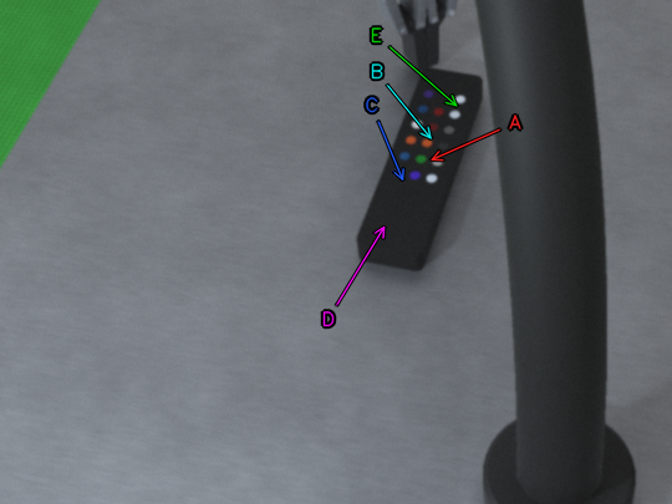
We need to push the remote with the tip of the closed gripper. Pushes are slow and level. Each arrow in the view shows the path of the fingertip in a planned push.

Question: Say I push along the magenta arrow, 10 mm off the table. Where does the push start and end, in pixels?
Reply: From (336, 304) to (384, 227)

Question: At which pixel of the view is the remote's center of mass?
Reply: (423, 164)

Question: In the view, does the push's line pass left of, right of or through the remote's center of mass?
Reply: Through it

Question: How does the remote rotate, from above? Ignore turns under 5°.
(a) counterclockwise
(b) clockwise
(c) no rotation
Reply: c
